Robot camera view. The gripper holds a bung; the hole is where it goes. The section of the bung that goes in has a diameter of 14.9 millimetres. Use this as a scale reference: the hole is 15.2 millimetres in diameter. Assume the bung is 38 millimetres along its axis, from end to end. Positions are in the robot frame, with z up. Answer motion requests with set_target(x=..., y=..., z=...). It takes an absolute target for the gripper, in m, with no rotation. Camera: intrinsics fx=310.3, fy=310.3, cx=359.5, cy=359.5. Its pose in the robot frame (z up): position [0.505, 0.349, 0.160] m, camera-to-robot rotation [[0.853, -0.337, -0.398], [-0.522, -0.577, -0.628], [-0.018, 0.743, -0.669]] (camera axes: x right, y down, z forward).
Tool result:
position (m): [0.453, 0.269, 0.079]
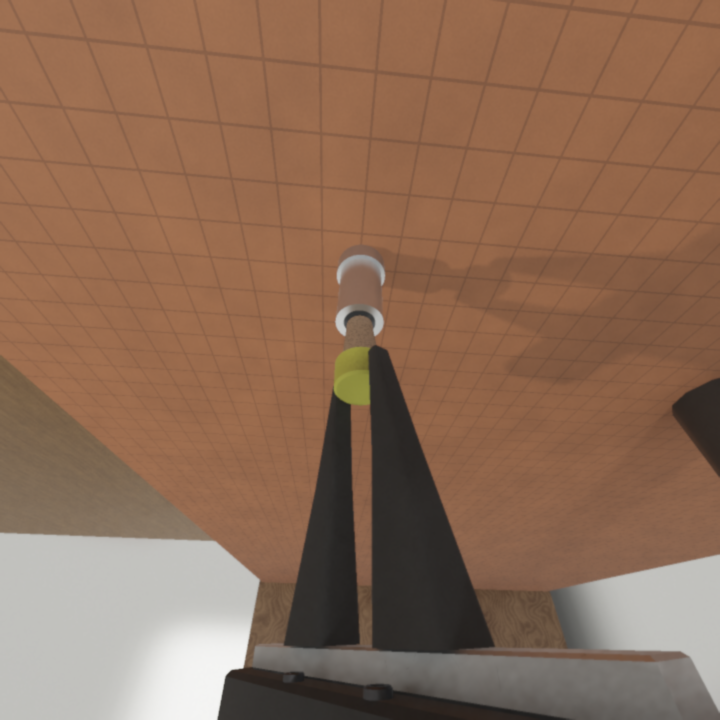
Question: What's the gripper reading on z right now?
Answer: 0.079 m
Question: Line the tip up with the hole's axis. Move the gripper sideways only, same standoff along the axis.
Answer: set_target(x=0.453, y=0.269, z=0.079)
